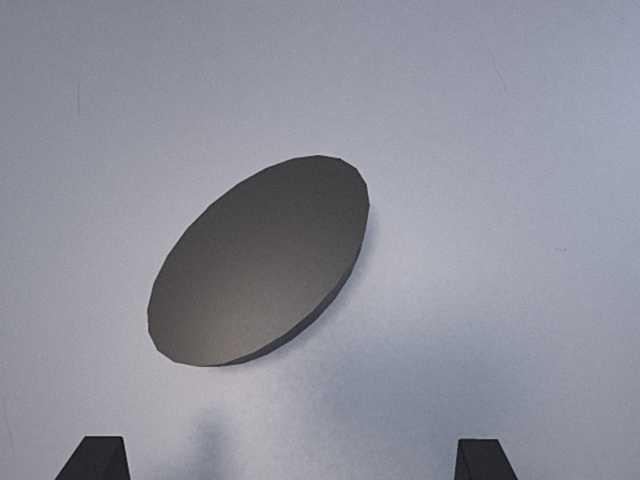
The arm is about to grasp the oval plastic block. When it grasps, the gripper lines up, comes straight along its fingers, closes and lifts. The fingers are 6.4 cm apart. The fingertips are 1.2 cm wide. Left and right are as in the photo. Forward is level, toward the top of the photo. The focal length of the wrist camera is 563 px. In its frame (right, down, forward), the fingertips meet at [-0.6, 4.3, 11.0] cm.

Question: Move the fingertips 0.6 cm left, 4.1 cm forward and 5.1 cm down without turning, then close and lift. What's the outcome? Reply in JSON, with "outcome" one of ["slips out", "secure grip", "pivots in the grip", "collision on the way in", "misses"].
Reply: {"outcome": "collision on the way in"}
